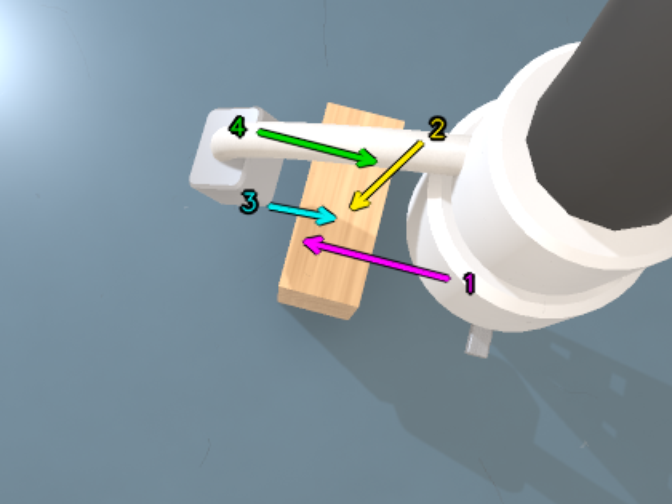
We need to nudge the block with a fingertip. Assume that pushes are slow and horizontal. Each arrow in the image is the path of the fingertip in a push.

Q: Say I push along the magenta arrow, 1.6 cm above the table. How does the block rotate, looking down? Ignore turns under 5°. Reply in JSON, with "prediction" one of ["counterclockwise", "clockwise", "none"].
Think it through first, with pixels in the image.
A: The push goes from [447, 278] to [306, 241].
In the image, it goes mostly left.
The center of mass is at [338, 215]. Projected to the push's height, it's at [336, 221].
The push's line passes below the center of mass.
Pushing left, below the center of mass, turns it clockwise.
Answer: {"prediction": "clockwise"}
